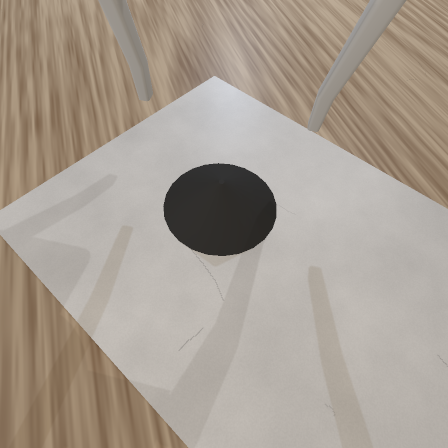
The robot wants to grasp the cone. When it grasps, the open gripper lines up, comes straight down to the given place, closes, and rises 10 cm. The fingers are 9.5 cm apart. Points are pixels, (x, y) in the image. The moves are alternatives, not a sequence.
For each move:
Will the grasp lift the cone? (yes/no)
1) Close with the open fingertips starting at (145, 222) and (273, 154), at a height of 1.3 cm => no
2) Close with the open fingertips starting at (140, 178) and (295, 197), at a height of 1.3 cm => no
